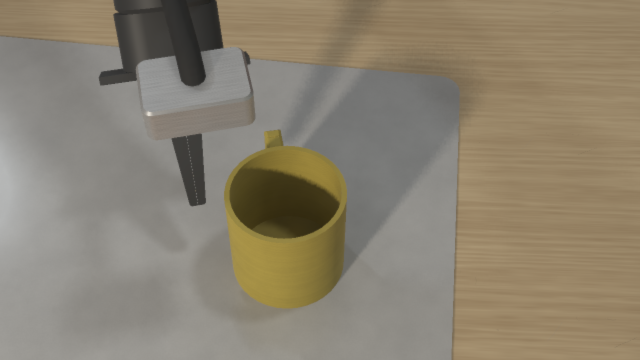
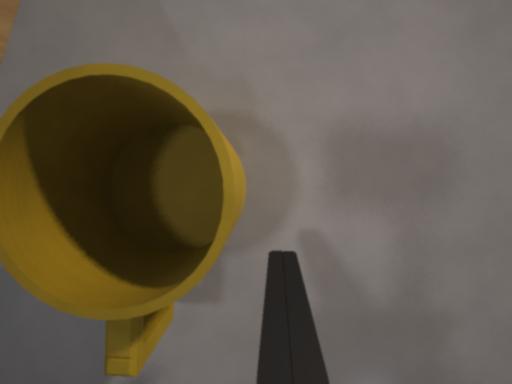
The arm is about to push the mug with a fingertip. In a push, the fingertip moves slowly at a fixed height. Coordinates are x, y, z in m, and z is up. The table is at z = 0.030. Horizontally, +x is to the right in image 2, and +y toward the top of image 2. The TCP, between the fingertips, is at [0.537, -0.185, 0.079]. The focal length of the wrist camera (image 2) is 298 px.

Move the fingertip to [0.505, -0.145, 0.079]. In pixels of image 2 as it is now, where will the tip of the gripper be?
[205, 159]

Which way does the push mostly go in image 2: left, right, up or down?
up

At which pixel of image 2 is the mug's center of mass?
[156, 202]

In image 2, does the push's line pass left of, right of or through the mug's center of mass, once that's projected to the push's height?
Right of it

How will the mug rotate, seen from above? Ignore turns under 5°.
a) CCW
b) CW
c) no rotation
a
